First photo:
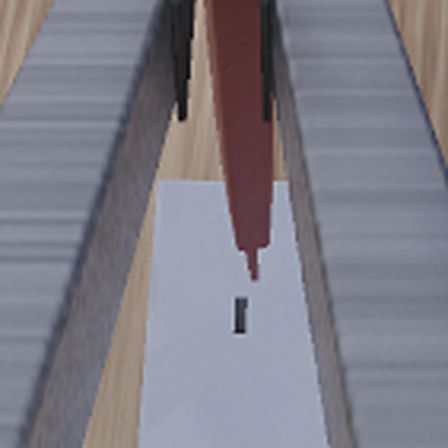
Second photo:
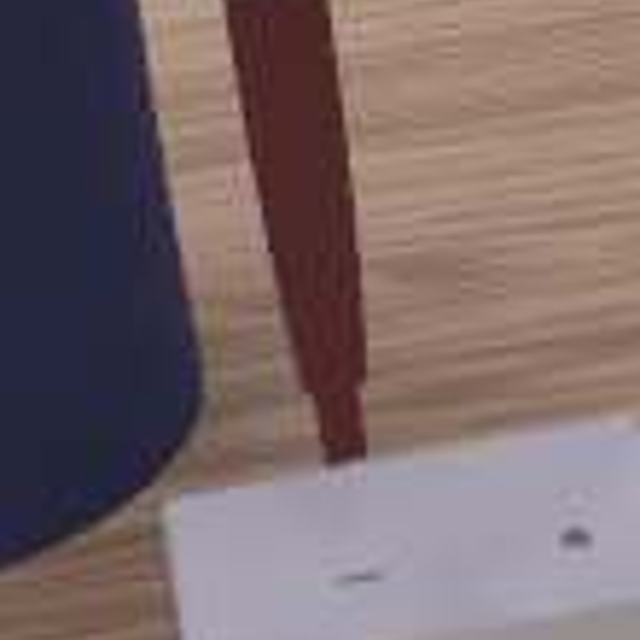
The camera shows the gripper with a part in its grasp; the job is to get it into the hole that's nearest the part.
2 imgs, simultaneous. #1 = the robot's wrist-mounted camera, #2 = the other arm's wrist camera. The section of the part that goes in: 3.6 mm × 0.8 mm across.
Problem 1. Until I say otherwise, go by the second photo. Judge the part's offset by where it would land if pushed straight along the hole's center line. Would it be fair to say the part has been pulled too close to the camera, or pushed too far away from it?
pushed

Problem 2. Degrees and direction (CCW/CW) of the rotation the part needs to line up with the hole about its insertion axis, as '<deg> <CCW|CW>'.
12 CW
